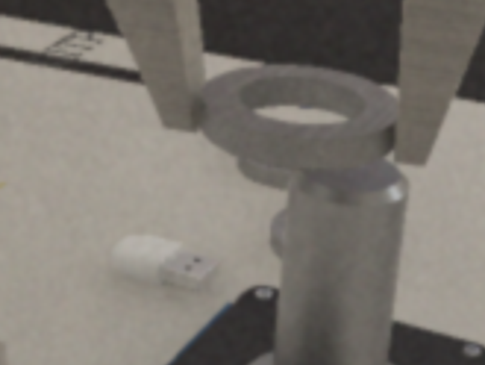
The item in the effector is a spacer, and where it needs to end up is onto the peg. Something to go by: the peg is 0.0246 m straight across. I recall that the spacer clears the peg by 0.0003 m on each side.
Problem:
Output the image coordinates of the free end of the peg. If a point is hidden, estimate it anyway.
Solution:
(350, 170)

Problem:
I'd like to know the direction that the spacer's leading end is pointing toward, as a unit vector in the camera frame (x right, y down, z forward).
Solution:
[-0.12, 0.92, 0.37]

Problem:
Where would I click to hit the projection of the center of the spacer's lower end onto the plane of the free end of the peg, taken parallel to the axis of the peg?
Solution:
(296, 171)

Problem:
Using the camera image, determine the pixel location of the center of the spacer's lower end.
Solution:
(299, 130)

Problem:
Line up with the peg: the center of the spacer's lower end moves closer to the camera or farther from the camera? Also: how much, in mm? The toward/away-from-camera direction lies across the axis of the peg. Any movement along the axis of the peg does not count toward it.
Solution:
3 mm farther

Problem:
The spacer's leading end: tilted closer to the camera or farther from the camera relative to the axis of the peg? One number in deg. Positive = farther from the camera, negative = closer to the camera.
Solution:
0

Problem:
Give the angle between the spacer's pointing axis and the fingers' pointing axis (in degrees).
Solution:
30

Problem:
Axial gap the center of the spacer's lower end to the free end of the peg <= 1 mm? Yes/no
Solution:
No

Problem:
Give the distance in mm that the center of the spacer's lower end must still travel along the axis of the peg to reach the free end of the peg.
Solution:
9 mm

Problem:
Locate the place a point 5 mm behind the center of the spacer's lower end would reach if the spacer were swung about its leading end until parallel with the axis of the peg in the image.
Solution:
(301, 106)
